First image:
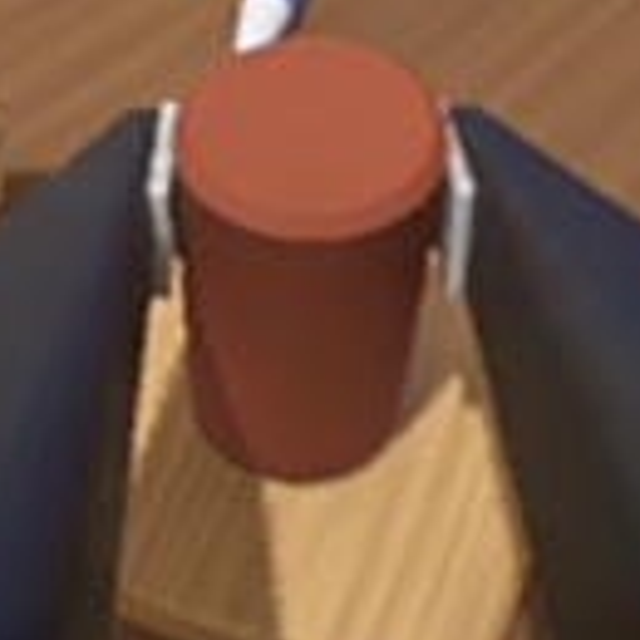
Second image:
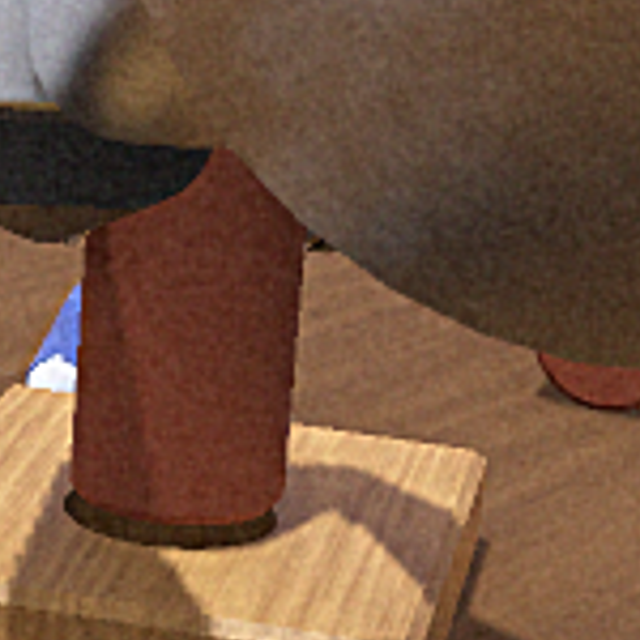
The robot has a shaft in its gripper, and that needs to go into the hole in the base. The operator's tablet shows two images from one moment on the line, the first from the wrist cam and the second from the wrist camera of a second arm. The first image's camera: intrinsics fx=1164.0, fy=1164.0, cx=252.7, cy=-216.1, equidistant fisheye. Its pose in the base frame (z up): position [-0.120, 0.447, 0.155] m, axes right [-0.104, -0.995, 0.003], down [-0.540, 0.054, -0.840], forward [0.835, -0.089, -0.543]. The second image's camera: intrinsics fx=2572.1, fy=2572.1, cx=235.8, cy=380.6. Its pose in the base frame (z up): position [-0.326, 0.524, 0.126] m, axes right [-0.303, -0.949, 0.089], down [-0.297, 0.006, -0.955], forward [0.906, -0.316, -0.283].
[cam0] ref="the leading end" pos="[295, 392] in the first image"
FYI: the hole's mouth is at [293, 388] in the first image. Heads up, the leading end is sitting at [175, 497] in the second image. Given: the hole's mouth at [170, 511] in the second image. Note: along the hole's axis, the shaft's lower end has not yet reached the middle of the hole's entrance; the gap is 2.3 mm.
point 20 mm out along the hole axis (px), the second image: [184, 348]
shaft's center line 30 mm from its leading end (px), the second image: [194, 246]
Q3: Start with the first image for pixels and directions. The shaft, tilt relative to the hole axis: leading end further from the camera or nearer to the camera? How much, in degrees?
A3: nearer, 3°
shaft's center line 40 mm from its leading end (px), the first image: [307, 179]
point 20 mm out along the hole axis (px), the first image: [299, 305]
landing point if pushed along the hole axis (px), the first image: [295, 400]
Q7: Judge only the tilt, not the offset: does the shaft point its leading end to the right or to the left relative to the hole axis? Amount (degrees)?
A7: 0°
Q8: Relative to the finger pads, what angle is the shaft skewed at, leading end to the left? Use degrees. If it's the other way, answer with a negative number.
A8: 0
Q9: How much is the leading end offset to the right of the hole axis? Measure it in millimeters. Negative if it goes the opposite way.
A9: 0.3
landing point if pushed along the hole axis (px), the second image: [174, 516]
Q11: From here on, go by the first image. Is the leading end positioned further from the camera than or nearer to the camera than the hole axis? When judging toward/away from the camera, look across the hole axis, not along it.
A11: nearer
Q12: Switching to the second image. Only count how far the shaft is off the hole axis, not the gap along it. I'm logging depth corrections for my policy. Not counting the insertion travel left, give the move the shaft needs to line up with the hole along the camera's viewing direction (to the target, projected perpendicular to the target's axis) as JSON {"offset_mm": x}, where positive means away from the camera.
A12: {"offset_mm": 1.7}
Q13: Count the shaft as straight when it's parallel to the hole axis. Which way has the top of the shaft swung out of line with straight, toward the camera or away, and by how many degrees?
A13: Away from the camera, 3°
